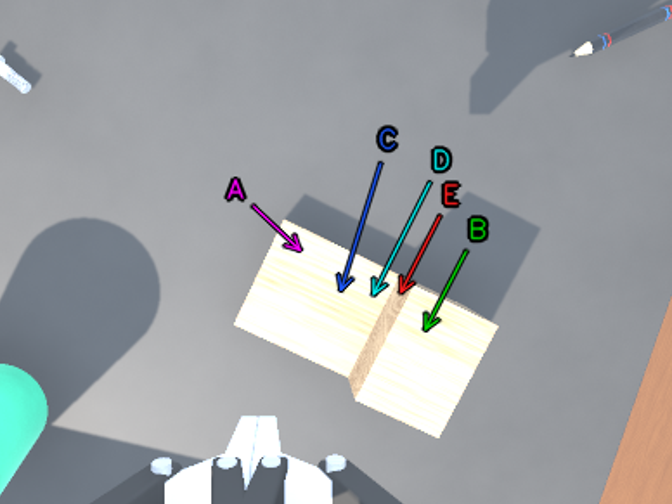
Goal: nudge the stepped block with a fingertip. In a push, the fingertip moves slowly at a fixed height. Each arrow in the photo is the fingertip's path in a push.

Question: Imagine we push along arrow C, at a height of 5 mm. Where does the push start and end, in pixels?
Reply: From (380, 163) to (341, 290)

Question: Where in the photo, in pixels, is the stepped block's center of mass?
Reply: (383, 332)

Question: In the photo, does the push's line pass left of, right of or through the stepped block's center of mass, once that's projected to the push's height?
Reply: Left of it

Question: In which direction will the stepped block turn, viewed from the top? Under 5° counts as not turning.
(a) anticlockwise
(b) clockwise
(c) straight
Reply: a
